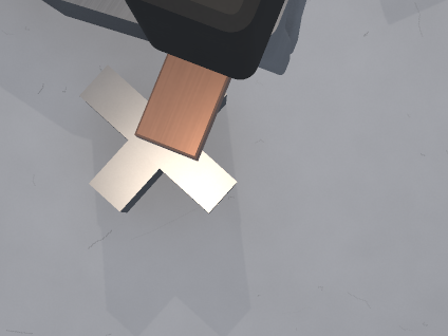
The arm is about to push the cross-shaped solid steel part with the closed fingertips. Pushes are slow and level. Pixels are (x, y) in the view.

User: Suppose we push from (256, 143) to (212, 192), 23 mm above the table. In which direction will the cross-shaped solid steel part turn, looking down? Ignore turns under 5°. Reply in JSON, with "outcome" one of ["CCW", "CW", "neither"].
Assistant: {"outcome": "CW"}
